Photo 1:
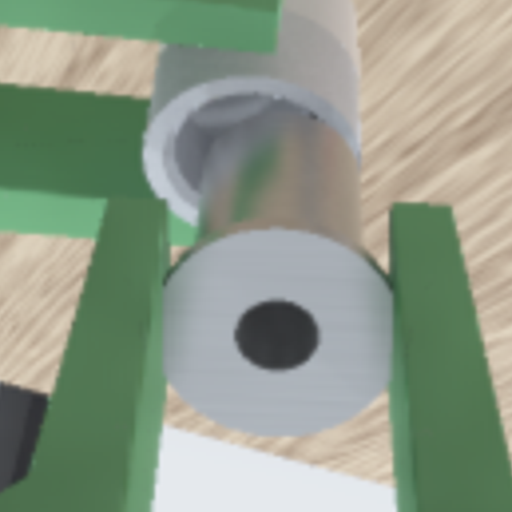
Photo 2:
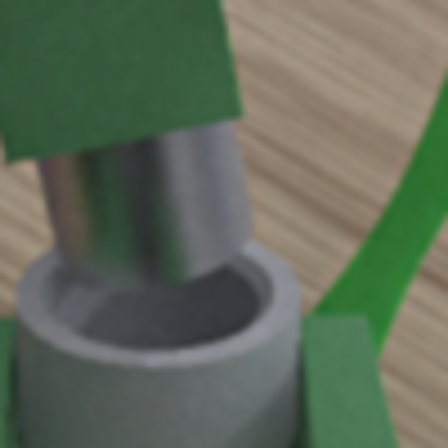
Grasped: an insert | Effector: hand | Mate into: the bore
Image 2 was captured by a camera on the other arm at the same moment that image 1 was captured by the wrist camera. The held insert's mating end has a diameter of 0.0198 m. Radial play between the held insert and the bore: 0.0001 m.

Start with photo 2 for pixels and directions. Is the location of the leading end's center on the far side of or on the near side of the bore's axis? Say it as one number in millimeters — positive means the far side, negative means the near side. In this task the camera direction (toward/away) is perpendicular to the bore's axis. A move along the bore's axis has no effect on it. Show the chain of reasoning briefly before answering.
Photo 2: leading end at (156,238), bore at (157,289)
Photo 1: leading end at (281,181), bore at (252,161)
Let g be the gap along the axis, d the offset away from photo 2's camera, and s the offset to the right in photo 2
s ≈ -0.1 mm
In photo 2 it looks 4.8 mm out along the axis: 0.87 g + 0.49 d = 4.8
In photo 1 it looks 3.8 mm across the axis (right is positive): 1.0 d + 0.02 s = 3.8
Solving: g = 3.4 mm, d = 3.8 mm
Answer: 3.8

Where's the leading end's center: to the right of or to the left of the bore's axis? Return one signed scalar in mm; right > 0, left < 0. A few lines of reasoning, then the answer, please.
Leading end at (156,238), bore at (157,289)
Gap along the axis ≈ 3.4 mm
Pushed straight in, it lands at (156,270)
Its miss has a component of 1.5 px left
Scale that way ≈ 10.21 px/mm
Offset = 1.5 / 10.21 = 0.1 mm
Answer: -0.1

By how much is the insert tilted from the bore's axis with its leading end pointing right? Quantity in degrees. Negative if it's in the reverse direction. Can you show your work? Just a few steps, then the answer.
Leading end at (156,238)
10 mm back along its center line: (136,147)
If it were straight, that would be at (155,145)
The difference has a component of 19.7 px left
At about 10.31 px/mm, that's 19.7 / 10.31 = 1.9 mm
Its back end leans asin(1.9 / 10) = 11° that way, so its leading end points right
Answer: 11
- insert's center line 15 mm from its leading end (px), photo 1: (279,255)
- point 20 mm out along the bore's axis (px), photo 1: (244,284)
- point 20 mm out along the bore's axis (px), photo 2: (157,97)
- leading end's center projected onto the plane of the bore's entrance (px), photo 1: (281,161)
